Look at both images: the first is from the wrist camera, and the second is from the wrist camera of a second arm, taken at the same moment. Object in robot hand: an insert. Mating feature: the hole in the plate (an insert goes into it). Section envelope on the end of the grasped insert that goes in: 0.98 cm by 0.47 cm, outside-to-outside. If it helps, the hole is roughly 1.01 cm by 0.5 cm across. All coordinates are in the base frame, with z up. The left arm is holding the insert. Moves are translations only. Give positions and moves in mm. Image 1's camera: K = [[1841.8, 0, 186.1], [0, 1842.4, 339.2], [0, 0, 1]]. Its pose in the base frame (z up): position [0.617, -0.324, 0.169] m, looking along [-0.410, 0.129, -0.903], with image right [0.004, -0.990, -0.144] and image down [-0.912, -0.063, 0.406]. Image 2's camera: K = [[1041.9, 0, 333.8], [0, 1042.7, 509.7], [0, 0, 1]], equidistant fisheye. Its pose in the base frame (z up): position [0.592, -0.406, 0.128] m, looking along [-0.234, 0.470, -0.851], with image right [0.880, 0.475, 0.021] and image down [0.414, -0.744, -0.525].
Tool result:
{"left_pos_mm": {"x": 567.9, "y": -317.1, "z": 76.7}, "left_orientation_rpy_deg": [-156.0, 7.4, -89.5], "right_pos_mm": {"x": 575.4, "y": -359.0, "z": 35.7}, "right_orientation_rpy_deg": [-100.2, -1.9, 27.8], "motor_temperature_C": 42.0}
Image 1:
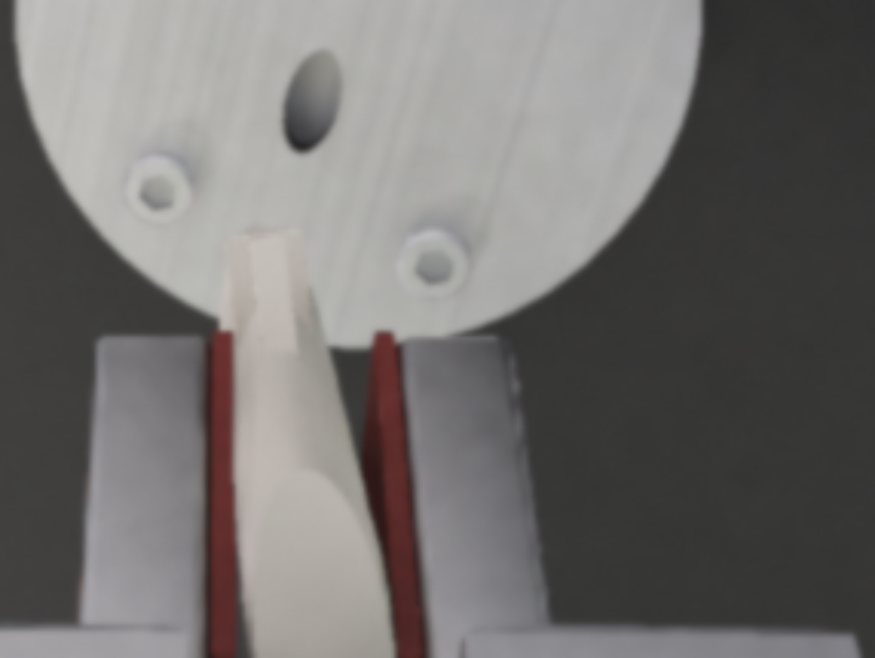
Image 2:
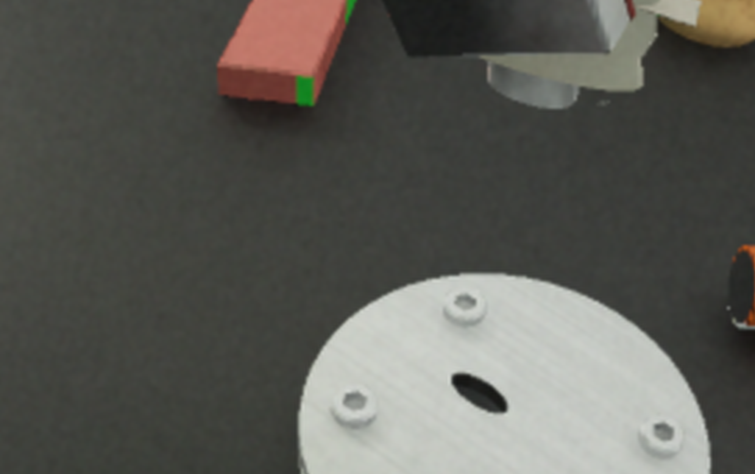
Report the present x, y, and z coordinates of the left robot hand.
{"x": 567.9, "y": -317.1, "z": 76.7}

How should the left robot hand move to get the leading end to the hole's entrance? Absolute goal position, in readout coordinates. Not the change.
{"x": 568.5, "y": -315.0, "z": 22.0}

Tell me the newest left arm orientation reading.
[-156.0, 7.4, -89.5]
